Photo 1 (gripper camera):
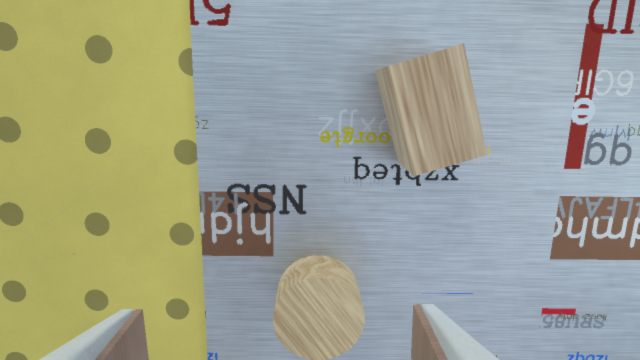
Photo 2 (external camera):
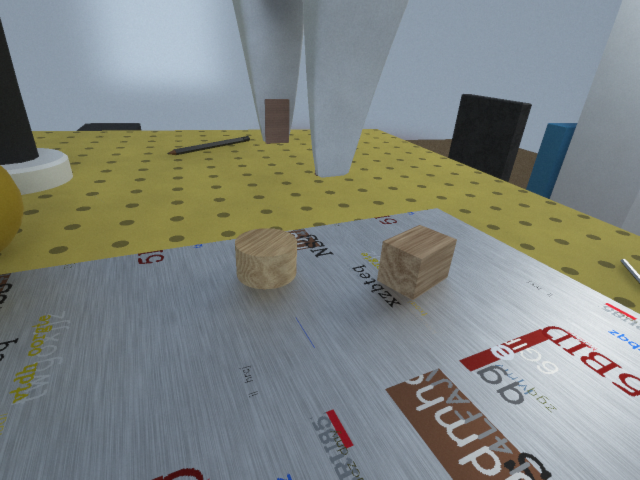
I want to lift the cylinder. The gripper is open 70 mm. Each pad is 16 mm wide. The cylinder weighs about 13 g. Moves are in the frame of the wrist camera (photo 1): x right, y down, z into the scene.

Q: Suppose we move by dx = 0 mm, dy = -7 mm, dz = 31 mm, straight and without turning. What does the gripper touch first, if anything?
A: Nothing
